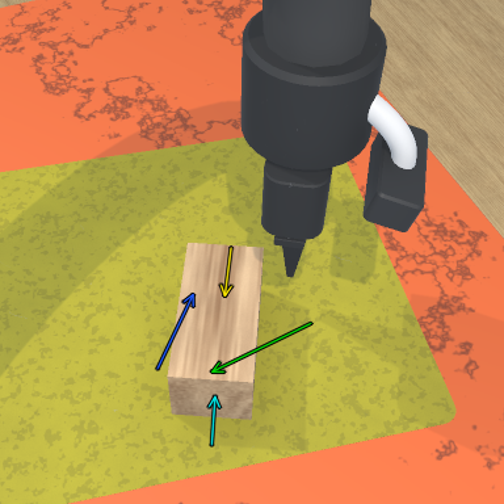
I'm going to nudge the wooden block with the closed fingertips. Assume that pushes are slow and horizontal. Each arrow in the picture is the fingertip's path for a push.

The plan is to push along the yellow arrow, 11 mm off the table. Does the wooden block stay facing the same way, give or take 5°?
Yes
